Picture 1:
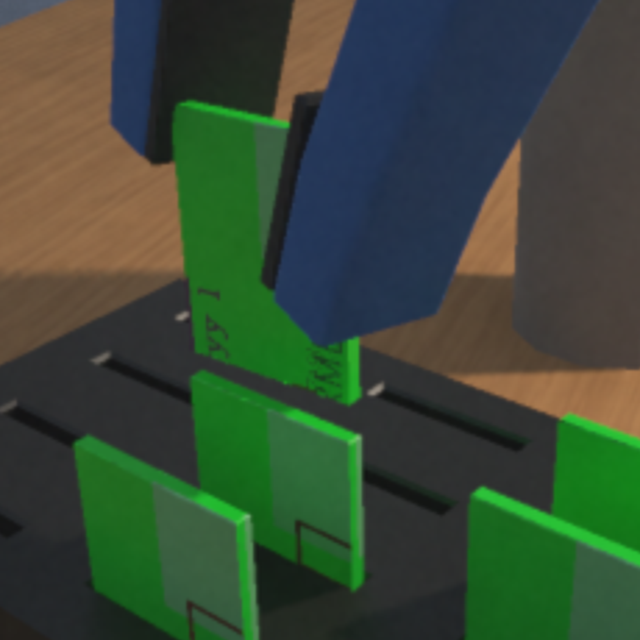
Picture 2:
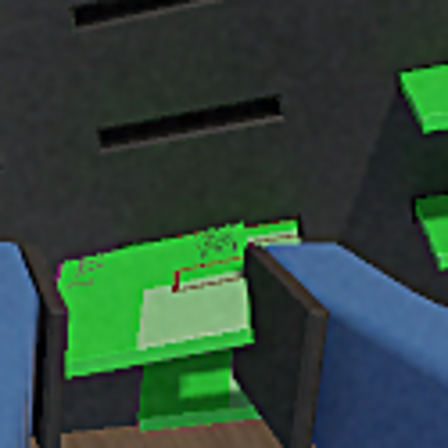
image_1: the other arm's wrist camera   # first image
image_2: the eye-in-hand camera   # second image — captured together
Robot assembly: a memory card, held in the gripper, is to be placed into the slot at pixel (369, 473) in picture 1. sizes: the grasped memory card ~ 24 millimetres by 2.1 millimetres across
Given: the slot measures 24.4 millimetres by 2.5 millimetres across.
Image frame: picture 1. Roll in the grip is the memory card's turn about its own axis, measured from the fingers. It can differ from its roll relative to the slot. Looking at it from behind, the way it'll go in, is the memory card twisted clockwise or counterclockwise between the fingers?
counterclockwise
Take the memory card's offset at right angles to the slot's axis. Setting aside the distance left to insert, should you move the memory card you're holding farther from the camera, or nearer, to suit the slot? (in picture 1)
Farther
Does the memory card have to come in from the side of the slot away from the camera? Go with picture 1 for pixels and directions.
No
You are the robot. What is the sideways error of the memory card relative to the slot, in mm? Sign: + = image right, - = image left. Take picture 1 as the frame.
-11.7 mm
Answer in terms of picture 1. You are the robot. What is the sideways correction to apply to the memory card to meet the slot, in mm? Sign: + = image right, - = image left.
+11.7 mm
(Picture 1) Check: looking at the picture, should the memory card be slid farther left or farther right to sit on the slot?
Farther right
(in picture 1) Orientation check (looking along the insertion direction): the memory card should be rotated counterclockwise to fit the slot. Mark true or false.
False
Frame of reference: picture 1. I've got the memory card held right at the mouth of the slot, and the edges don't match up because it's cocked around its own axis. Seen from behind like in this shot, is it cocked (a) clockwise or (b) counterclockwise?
b
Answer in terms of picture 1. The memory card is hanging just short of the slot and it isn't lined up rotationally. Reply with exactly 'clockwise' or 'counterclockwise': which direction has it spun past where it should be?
counterclockwise
